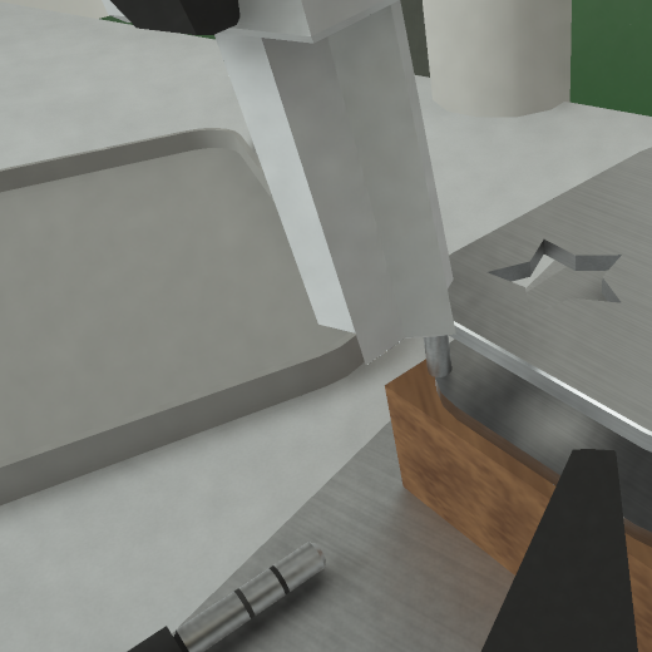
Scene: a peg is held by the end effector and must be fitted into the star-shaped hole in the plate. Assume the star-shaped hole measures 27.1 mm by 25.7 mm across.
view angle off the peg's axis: 53 degrees
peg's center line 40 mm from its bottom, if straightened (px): (351, 42)
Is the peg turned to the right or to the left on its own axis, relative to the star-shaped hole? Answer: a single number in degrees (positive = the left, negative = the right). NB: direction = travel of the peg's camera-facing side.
-12
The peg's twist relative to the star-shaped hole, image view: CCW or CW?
CCW
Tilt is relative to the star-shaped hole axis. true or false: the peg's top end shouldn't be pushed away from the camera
false
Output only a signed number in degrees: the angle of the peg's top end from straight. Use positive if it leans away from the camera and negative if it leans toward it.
-3
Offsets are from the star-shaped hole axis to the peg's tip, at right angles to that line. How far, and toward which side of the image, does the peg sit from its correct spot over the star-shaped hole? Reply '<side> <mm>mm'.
left 28mm
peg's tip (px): (395, 320)
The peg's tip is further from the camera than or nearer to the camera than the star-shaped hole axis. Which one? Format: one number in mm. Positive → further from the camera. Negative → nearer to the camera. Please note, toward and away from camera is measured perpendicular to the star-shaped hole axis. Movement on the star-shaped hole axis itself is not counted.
-26
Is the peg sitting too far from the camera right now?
No
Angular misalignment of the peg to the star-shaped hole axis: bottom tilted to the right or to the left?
right
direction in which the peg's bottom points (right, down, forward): [0.10, 0.76, 0.65]
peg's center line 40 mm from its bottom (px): (323, 49)
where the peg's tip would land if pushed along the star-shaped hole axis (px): (404, 373)
